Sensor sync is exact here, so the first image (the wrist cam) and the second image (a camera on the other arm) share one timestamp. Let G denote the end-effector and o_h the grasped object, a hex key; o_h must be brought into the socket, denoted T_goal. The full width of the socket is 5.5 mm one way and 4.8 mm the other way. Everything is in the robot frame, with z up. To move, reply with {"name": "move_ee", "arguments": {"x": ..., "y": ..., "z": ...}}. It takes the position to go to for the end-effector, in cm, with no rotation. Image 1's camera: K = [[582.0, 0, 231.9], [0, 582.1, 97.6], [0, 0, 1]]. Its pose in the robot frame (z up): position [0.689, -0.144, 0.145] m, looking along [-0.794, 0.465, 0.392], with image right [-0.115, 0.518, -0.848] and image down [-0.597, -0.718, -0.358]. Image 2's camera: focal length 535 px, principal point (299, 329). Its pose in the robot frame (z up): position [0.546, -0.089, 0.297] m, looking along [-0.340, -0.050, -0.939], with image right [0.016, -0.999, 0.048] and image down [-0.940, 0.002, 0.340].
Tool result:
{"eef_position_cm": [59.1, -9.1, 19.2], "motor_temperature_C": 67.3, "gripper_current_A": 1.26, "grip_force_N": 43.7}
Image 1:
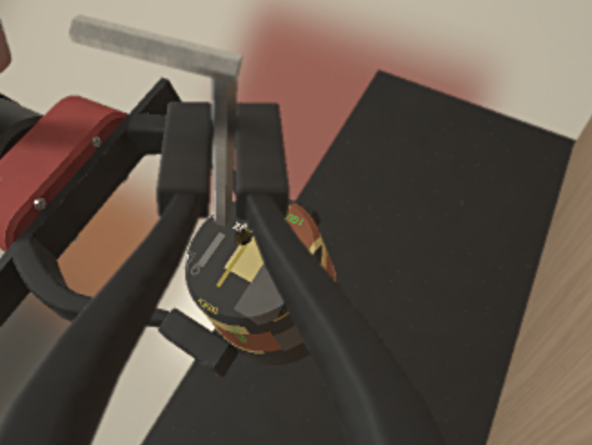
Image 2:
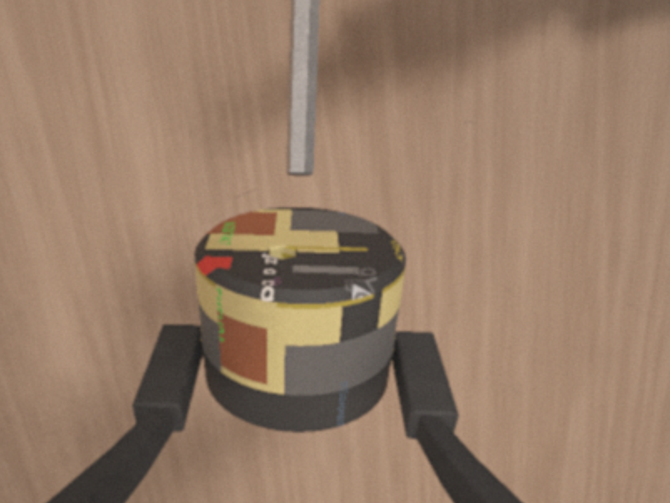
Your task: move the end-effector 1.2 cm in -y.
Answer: {"name": "move_ee", "arguments": {"x": 59.1, "y": -10.3, "z": 19.2}}

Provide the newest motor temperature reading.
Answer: 67.3 C

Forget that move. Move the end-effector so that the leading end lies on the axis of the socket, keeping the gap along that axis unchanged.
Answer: {"name": "move_ee", "arguments": {"x": 59.1, "y": -8.8, "z": 19.2}}
